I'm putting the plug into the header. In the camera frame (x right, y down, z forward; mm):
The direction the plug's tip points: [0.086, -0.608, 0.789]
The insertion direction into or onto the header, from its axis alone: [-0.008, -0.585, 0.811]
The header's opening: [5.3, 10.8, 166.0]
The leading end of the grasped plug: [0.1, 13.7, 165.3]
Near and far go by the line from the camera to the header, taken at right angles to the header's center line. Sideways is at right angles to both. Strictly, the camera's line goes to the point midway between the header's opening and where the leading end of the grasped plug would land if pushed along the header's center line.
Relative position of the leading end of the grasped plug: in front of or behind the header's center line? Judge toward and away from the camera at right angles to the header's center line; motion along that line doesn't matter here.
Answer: behind
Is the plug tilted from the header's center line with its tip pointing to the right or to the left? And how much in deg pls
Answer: right, 5°
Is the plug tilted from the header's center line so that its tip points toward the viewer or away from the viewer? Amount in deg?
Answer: toward, 2°
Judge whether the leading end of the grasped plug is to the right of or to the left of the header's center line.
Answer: left
